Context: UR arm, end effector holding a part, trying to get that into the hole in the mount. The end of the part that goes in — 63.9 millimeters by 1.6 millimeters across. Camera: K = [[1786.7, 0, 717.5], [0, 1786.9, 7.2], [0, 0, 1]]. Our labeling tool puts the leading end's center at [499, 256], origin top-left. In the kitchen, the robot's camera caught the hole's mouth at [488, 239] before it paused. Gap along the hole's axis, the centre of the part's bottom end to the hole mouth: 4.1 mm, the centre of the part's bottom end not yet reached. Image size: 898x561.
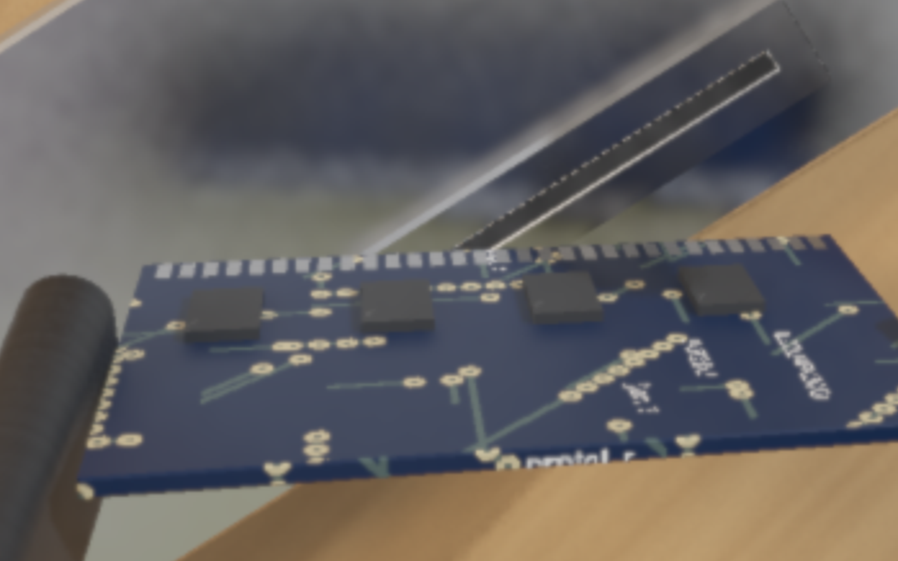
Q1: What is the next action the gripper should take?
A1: Swing the part's tail end 5 degrees left and 4 degrees to the far side, pivoting on its leading end. Turn it 34 degrees counterclockwise, as seen from its tail end. Move the part 1.1 mm left. Then slide it straight in.
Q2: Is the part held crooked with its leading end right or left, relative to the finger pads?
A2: Left
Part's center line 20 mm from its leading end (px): [520, 336]
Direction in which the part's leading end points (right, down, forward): [-0.20, -0.20, 0.96]
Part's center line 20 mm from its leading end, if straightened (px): [499, 352]
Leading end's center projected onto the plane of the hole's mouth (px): [500, 239]
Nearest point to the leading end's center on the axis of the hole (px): [487, 256]
